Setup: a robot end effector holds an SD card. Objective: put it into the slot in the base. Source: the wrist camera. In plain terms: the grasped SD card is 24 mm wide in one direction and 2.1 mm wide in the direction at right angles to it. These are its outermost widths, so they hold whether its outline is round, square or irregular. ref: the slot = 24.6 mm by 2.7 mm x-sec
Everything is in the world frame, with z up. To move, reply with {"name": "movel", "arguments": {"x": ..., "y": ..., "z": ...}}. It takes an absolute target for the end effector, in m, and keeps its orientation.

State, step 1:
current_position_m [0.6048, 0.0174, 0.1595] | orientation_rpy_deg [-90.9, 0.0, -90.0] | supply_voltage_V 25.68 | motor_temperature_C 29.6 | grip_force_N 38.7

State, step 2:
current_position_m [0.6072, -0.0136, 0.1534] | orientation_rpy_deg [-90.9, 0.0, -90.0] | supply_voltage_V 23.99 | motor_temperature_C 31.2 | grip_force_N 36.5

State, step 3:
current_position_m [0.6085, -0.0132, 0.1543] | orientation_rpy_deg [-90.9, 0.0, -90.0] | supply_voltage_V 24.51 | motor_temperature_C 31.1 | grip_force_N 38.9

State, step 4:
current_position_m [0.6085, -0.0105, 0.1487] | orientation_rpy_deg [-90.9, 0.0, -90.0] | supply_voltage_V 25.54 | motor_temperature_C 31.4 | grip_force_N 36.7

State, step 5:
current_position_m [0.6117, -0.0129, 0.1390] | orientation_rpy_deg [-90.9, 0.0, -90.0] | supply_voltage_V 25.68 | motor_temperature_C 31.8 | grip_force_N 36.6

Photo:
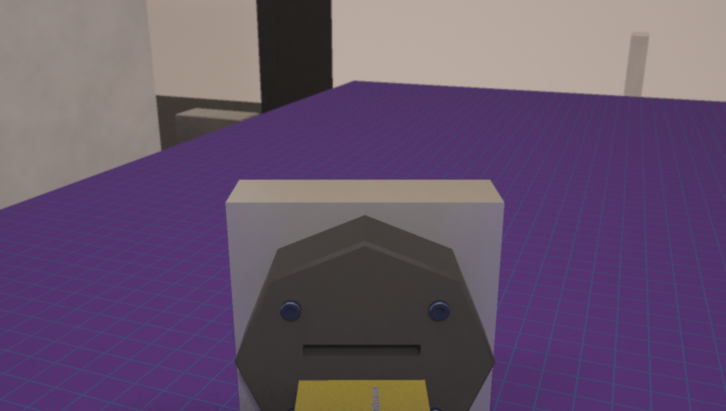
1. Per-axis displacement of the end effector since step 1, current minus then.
[0.0069, -0.0303, -0.0205]

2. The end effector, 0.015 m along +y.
{"name": "movel", "arguments": {"x": 0.6117, "y": 0.0021, "z": 0.1390}}
